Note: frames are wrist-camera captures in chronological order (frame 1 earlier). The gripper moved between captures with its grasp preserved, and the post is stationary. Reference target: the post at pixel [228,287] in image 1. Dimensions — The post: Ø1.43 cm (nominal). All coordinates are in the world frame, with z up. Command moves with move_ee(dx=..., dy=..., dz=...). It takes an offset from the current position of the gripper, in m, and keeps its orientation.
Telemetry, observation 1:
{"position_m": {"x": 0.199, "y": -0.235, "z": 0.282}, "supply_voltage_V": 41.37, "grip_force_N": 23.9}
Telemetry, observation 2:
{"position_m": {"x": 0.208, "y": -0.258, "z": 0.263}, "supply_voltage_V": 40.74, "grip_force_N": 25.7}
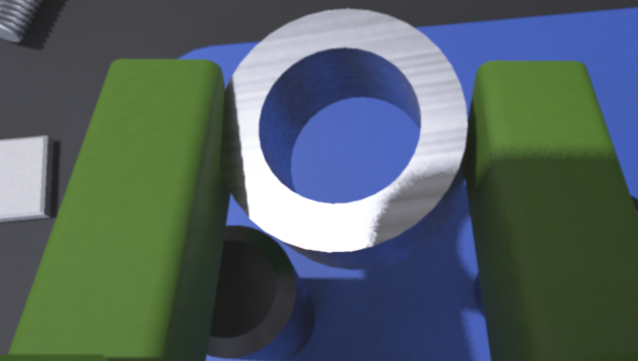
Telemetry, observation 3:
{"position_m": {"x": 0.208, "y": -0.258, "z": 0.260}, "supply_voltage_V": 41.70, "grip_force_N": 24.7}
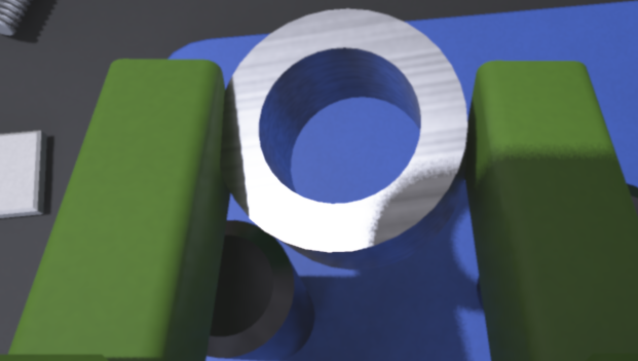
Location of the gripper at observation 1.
{"x": 0.199, "y": -0.235, "z": 0.282}
